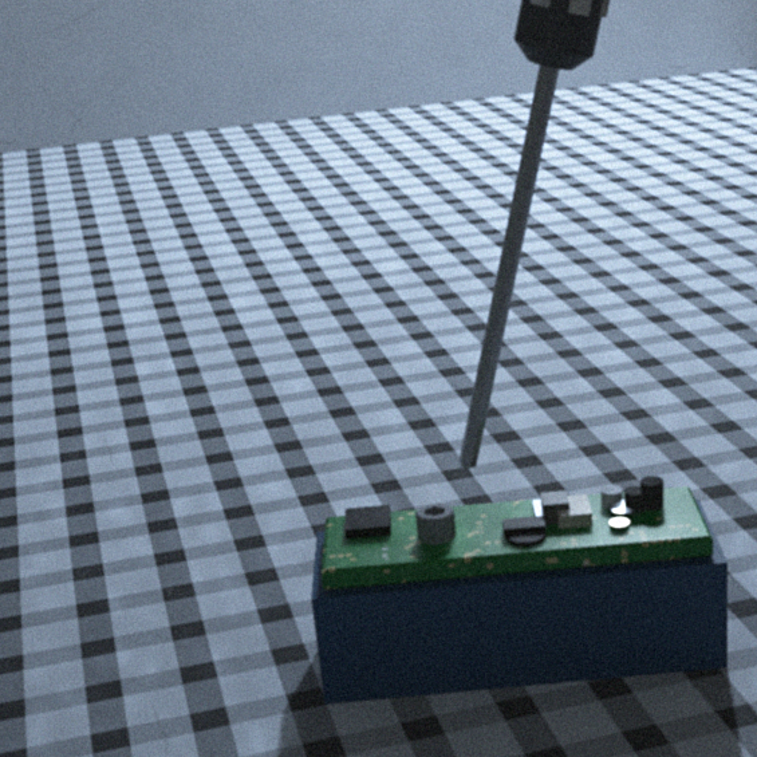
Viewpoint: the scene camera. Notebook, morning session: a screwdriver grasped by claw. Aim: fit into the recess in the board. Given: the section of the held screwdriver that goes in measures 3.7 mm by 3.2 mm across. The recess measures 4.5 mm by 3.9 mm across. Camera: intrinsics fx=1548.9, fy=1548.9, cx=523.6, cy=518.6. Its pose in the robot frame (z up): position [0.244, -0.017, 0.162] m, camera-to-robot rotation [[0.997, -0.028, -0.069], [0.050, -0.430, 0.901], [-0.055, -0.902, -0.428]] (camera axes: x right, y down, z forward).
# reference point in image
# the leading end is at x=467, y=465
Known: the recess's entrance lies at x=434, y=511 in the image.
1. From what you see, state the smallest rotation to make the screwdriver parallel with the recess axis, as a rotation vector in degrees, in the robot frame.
[2, -15, 0]
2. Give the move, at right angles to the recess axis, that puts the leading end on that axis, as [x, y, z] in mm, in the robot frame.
[-6.6, -4.6, 0.0]
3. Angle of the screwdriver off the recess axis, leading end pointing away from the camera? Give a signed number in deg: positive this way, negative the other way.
-1
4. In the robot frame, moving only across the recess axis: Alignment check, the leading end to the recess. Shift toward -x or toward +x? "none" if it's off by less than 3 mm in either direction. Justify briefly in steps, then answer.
Move to the right ≈ -7.2 mm, along [0.99, 0.13, 0.00]
Move further from the camera ≈ -3.7 mm, along [-0.13, 0.99, 0.00]
x: -7.2 × 0.99 + -3.7 × -0.13 = -6.6 mm
So: -x
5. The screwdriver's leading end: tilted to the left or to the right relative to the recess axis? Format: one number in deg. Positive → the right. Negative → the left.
-15
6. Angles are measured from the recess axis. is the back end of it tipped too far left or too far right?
right
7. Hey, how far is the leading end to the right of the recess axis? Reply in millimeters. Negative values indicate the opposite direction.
7.2
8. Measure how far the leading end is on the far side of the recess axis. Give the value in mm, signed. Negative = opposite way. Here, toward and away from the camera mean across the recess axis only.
3.7
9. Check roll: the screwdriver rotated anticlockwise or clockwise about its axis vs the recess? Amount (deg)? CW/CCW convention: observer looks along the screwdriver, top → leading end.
Unclear from this view: probably between 1° clockwise and 33° anticlockwise. I'd look again from closer, or from another side.
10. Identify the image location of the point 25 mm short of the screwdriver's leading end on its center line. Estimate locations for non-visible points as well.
x=491, y=346
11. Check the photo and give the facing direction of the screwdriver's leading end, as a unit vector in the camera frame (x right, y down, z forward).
[-0.20, 0.90, 0.39]
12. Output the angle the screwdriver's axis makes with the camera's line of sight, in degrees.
68
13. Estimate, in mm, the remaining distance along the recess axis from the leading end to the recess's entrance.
7.7 mm
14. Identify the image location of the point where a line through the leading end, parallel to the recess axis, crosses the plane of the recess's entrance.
x=469, y=500
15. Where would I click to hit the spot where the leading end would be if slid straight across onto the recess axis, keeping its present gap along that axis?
x=431, y=475
